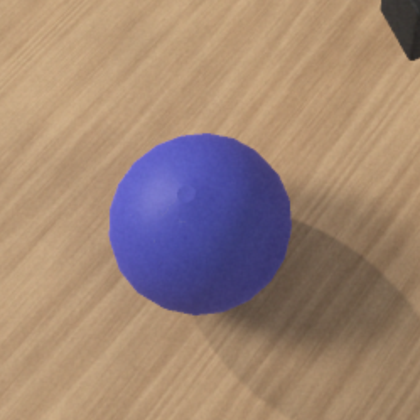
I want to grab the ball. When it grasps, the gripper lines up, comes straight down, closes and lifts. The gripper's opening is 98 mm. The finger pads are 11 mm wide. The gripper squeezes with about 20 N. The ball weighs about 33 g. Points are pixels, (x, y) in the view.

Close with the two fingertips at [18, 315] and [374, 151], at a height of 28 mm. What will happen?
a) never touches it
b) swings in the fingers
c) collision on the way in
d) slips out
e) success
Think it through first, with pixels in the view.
Way in: clear.
The fingers overlap it by 19 mm from their tips.
Width at the pads: 44 mm
Once gripped, the pads press on it about 10° from head-on.
Weight: about 33 g
Center of mass: [202, 222], 3 mm horizontally from the middle of where it's gripped
The pads can hold that.
Answer: e
